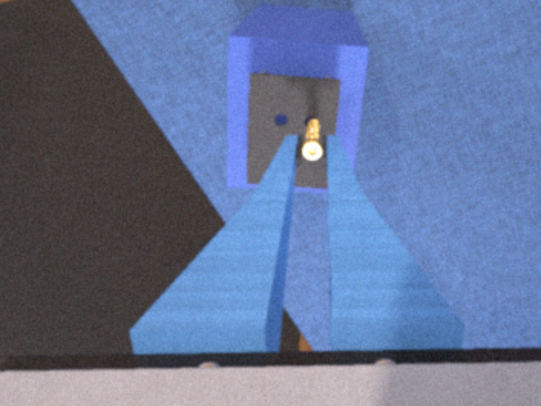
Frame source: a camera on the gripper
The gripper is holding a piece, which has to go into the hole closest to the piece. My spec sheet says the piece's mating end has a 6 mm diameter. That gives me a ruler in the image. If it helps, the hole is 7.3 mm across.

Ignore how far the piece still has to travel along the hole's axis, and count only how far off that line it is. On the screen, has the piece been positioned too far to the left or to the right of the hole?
It has been positioned too far to the right.

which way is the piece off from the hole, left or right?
right
